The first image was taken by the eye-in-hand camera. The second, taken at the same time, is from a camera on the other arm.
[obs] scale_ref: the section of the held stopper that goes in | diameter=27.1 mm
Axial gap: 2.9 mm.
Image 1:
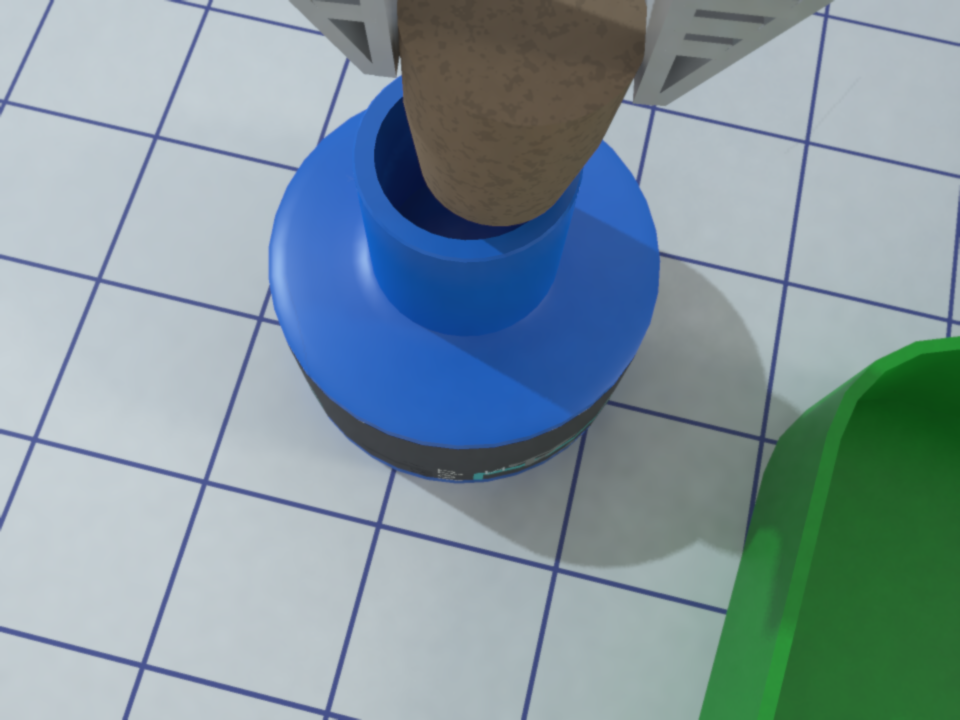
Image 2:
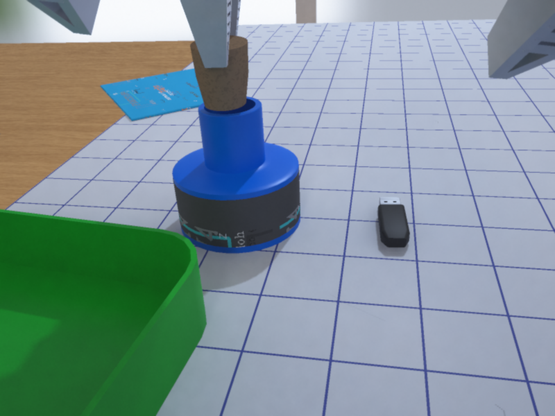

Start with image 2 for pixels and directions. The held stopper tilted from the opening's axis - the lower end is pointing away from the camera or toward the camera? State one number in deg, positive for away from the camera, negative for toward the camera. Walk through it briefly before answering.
If it were straight, the held stopper would be seen about 72° from end-on
It's seen about 69° from end-on
Its back end leans 72 - 69 = 3° toward the camera, so its lower end points away from the camera
So: 3
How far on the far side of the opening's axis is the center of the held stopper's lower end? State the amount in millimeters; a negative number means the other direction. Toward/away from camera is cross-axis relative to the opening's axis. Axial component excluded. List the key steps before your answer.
Image 2: lower end at (225, 102), opening at (229, 105)
Image 1: lower end at (495, 156), opening at (468, 154)
Let g be the gap along the axis, d the offset away from image 2's camera, and s the offset to the right in image 2
s ≈ -2.3 mm
In image 2 it looks 1.6 mm out along the axis: 0.95 g + 0.31 d = 1.6
In image 1 it looks 4.0 mm across the axis (right is positive): -1.0 d - 0.08 s = 4.0
Solving: g = 2.9 mm, d = -3.8 mm
So: -3.8
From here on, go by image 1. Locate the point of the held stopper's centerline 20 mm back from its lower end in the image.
(512, 74)
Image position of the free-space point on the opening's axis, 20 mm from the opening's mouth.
(470, 73)
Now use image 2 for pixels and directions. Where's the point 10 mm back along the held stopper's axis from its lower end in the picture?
(223, 84)
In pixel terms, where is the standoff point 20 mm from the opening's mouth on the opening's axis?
(226, 68)
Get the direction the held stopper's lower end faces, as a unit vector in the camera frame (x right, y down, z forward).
[0.05, 0.84, 0.54]
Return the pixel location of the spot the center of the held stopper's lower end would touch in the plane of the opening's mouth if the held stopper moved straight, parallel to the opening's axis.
(225, 108)
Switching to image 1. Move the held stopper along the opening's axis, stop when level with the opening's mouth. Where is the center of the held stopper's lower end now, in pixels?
(495, 166)
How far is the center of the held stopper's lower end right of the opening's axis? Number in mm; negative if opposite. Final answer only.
4.1
